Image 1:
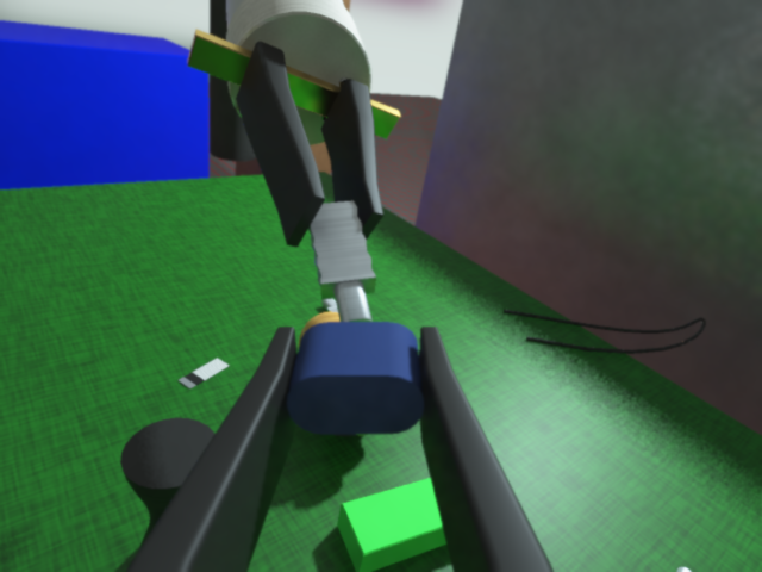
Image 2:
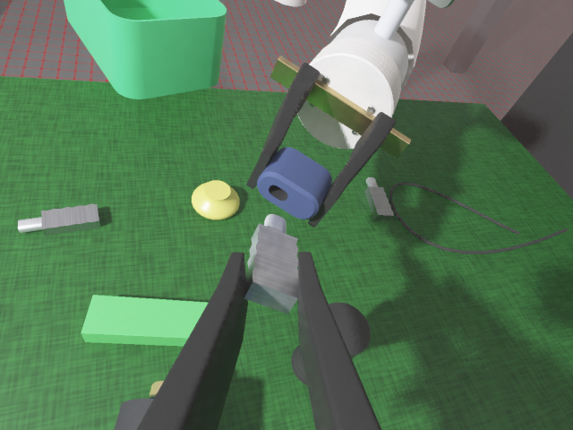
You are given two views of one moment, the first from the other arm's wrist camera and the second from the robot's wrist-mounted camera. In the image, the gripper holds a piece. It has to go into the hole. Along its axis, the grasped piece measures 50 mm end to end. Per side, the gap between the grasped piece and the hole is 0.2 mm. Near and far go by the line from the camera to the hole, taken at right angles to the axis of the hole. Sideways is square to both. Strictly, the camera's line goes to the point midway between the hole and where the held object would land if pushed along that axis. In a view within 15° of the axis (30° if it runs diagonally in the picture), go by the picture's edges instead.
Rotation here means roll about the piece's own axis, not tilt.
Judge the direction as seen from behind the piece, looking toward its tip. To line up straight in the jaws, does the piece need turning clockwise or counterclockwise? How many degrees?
25° counterclockwise

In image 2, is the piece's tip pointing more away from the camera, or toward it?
away

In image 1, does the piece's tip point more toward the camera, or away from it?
toward

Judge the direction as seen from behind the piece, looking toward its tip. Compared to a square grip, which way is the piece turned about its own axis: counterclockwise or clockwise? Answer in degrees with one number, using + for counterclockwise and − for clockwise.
-25
